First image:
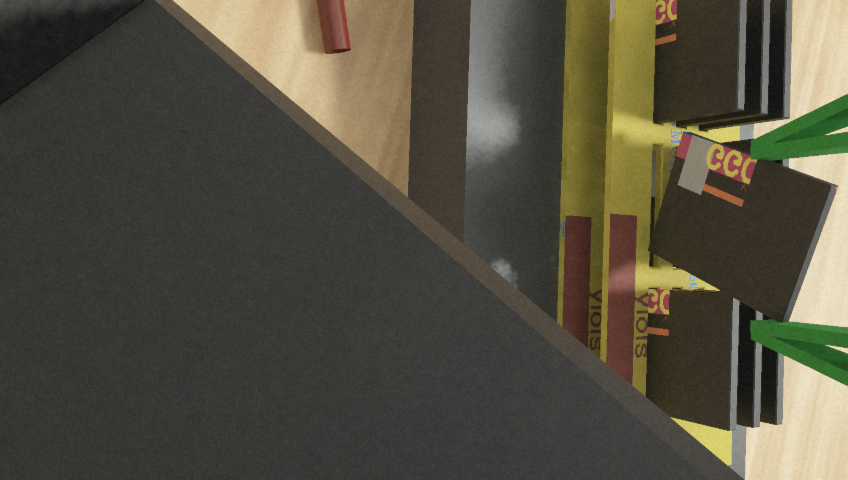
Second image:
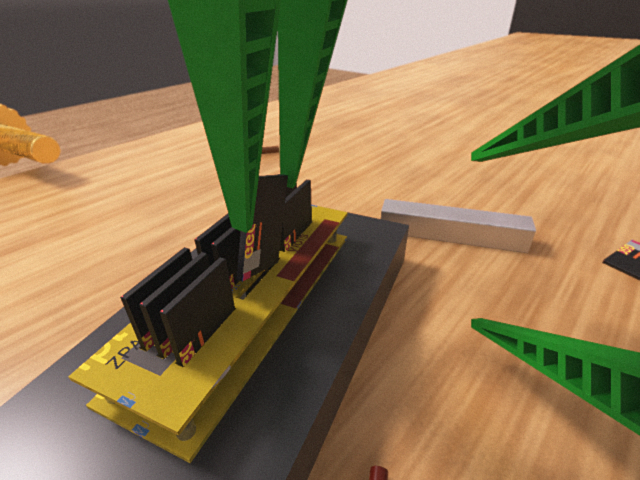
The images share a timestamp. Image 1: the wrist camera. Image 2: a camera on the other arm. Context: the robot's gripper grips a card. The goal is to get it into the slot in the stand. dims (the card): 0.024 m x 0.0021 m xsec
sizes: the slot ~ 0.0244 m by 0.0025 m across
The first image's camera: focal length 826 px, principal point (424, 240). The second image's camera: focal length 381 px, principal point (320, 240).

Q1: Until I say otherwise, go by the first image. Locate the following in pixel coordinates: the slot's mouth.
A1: (656, 205)
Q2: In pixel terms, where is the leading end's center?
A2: (668, 192)
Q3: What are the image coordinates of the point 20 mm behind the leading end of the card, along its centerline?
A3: (750, 229)
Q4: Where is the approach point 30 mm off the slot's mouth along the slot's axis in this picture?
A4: (793, 199)
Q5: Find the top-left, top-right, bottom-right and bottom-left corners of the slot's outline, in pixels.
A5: (653, 143), (662, 144), (659, 267), (650, 267)
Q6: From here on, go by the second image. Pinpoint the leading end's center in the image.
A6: (259, 271)
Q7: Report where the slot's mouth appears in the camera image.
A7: (259, 276)
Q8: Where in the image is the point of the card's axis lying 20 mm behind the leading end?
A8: (264, 212)
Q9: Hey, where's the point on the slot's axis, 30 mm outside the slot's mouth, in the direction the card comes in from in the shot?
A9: (249, 199)
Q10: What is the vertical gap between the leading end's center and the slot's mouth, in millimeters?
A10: 4.5
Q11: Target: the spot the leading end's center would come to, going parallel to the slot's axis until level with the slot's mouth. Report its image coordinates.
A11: (260, 281)
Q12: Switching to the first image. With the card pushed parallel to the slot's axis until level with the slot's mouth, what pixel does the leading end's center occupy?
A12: (650, 193)
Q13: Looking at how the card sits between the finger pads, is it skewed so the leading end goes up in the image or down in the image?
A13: Up
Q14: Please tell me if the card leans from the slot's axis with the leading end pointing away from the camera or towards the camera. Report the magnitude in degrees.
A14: 2 degrees away
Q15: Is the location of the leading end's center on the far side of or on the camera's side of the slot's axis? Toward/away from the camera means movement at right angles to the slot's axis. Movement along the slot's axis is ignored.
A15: Camera's side
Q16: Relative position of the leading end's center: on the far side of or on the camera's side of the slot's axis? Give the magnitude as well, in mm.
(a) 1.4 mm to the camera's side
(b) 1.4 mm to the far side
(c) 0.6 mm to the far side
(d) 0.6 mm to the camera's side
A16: a
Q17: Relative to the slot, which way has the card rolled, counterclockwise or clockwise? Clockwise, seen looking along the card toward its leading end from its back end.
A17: Counterclockwise
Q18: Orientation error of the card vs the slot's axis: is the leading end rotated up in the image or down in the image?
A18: Up
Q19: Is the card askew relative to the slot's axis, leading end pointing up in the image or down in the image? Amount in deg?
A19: 22 degrees up
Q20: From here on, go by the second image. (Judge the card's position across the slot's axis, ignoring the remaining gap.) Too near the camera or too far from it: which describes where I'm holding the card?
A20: Too near the camera.
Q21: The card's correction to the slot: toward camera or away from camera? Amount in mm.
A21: Away from camera, 2.9 mm.
